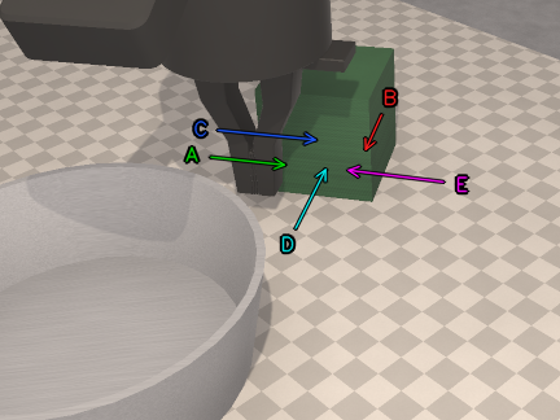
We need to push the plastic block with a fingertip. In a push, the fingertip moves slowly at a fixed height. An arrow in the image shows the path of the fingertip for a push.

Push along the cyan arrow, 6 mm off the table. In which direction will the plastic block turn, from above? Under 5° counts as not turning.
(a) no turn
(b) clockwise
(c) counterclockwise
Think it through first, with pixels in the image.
The push goes from (295, 228) to (325, 169).
In the image, it goes mostly up.
The center of mass is at (329, 118). Projected to the push's height, it's at (332, 156).
The push's line passes through the center of mass.
Pushing up, through the center of mass, slides it with almost no turn.
Answer: a
